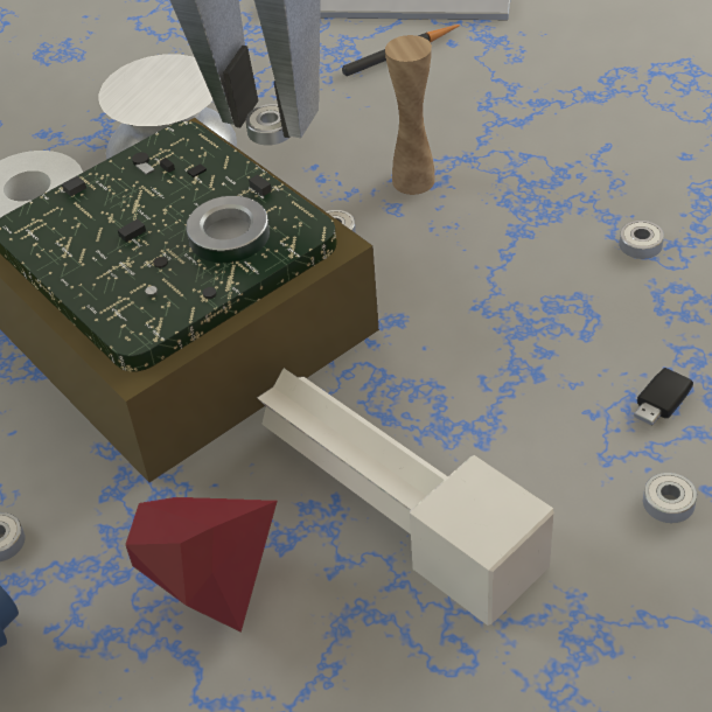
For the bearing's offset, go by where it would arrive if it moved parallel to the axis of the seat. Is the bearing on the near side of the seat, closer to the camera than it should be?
No
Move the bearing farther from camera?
No
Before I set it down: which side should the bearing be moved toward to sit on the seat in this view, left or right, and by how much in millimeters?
Left, 22 millimeters
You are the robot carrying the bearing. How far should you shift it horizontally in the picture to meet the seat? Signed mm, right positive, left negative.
-22 mm
